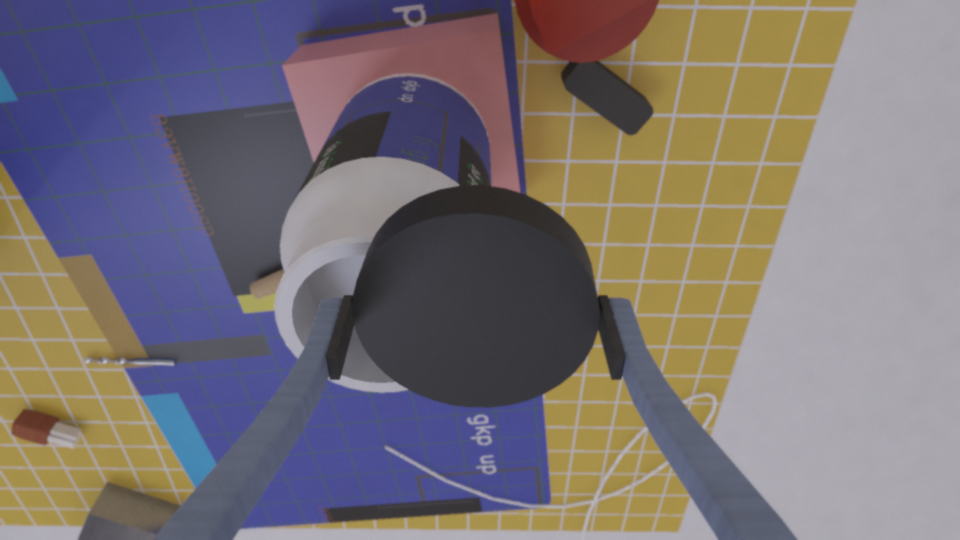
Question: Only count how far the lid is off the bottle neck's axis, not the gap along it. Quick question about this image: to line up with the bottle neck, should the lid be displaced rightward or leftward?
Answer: It should be displaced leftward.
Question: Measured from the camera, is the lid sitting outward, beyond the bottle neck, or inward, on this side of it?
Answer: Inward
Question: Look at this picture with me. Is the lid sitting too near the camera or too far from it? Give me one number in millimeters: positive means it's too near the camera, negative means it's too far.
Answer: +17.8 mm
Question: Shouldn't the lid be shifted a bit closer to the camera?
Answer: No
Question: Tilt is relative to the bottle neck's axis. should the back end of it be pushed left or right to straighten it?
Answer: right
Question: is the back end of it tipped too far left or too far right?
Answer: left
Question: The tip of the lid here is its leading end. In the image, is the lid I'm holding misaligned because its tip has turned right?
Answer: Yes
